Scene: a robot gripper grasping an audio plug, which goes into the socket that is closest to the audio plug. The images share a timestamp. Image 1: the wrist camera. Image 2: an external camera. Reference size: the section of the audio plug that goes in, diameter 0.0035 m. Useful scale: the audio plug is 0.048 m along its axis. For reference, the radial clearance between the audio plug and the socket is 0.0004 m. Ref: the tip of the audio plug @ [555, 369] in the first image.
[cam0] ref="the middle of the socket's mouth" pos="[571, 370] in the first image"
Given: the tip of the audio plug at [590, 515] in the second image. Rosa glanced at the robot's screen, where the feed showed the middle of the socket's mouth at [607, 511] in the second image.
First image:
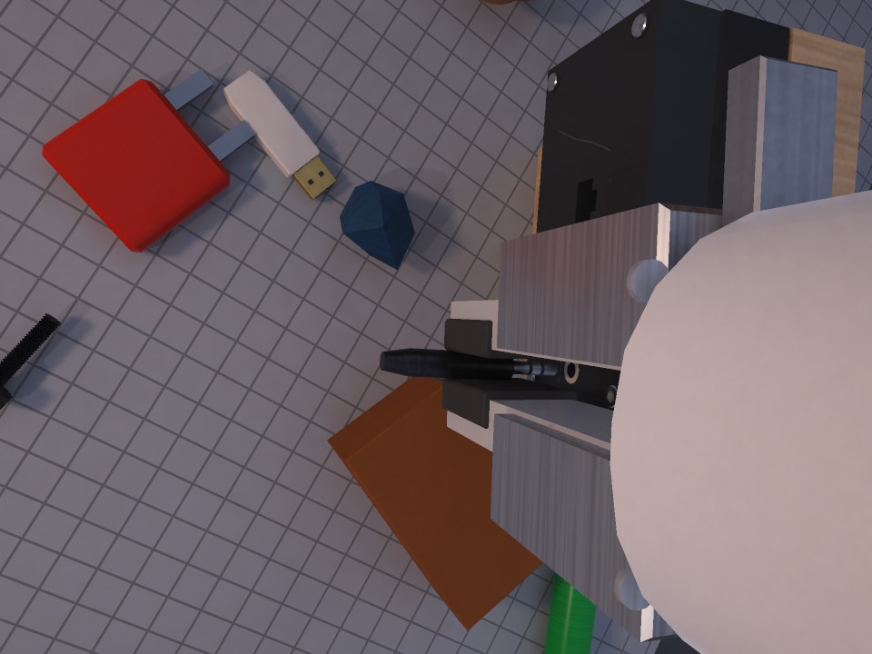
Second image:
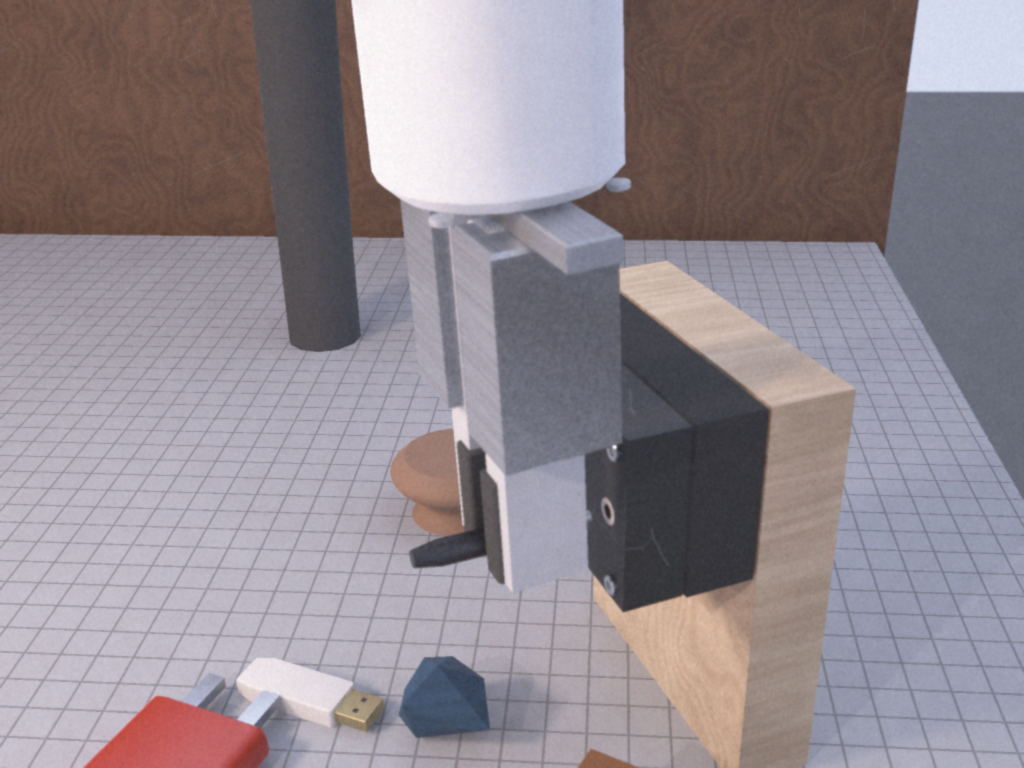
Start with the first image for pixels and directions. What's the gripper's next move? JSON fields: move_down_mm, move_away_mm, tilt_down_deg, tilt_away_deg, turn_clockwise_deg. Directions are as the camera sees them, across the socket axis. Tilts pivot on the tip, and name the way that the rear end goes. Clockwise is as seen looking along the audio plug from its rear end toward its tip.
{"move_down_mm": 0.0, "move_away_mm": 0.0, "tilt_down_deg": 0, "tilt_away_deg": 0, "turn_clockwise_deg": 0}
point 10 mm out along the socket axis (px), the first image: [538, 368]
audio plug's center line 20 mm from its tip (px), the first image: [487, 366]
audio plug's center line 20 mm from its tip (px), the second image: [518, 533]
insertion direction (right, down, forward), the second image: [0.93, -0.19, 0.32]
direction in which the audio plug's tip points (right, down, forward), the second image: [0.93, -0.19, 0.32]
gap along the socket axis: 5.0 mm
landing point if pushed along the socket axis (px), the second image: [607, 511]
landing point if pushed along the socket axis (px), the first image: [571, 370]
